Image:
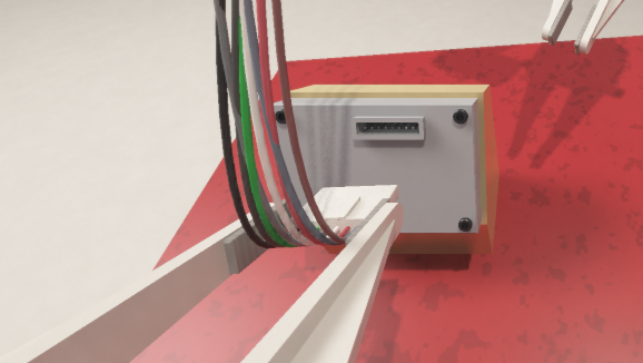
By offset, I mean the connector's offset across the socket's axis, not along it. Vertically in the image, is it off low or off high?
Low
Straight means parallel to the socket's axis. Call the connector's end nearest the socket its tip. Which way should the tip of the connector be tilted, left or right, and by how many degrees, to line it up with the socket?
Right, 5 degrees
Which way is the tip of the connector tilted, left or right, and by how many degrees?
Left, 5 degrees
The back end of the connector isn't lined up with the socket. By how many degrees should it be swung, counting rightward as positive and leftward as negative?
-5°
